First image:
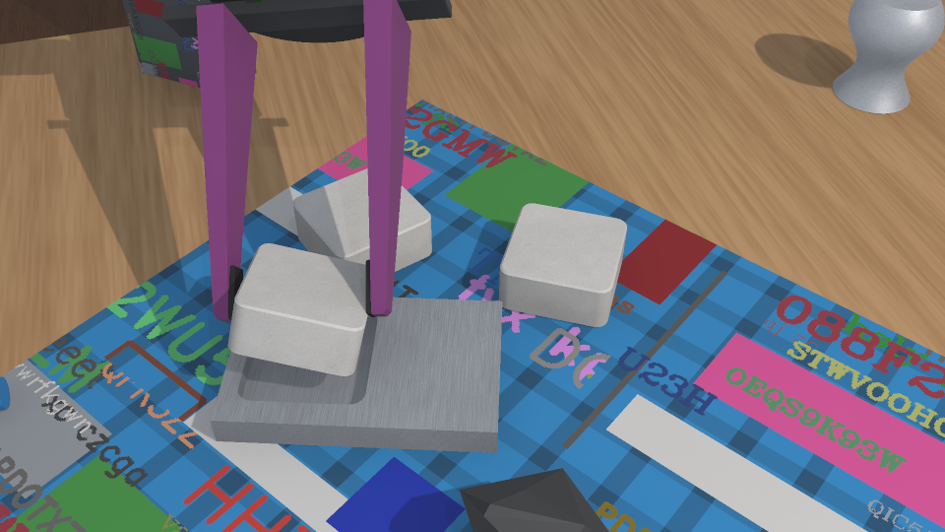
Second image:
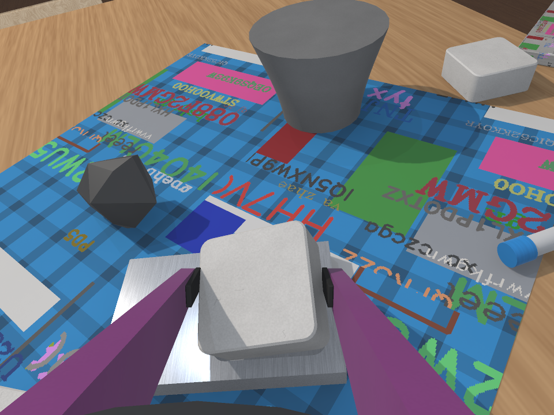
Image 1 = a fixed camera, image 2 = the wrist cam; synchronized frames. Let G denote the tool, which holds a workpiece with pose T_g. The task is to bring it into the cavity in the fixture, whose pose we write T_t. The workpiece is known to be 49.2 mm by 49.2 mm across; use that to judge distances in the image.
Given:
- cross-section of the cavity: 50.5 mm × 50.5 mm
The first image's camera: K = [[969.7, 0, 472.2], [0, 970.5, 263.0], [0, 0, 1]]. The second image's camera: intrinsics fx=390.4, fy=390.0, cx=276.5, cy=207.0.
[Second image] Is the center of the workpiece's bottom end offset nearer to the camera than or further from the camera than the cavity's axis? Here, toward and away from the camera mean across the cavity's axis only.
nearer
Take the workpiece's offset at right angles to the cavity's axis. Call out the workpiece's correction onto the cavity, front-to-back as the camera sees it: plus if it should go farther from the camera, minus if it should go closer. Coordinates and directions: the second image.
+2.8 mm
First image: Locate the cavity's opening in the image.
(310, 353)
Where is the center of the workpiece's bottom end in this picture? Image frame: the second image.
(271, 297)
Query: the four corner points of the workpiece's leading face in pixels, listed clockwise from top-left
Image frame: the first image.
(255, 287), (366, 312), (350, 378), (227, 352)
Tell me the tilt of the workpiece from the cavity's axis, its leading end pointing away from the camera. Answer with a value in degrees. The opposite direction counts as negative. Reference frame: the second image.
+11
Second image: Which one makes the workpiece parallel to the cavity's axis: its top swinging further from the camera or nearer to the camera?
further
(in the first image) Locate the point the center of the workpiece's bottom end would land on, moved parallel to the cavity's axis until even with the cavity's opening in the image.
(303, 348)
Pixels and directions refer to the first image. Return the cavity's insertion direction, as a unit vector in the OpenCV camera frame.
[0.00, 0.72, 0.69]
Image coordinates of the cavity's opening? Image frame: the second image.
(268, 305)
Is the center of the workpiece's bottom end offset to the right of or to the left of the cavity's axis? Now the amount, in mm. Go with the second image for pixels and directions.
2.4 mm right
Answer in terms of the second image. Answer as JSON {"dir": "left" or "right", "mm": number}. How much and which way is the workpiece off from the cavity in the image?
{"dir": "right", "mm": 2.4}
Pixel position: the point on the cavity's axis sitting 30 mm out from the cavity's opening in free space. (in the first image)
(301, 302)
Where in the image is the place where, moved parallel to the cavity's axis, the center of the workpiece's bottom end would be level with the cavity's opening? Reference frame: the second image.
(274, 309)
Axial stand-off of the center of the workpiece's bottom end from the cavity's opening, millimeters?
10.7 mm
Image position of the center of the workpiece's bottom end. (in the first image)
(300, 331)
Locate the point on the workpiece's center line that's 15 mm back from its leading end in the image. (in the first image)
(306, 300)
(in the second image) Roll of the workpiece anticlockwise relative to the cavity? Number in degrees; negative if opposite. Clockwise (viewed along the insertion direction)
-1
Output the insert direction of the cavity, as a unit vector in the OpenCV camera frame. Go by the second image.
[0.12, 0.68, 0.72]
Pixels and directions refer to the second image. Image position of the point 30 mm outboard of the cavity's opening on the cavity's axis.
(258, 270)
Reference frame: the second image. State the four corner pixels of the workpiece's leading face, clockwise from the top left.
(223, 258), (316, 239), (329, 345), (224, 359)
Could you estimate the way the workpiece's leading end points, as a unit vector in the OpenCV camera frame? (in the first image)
[-0.24, 0.84, 0.48]
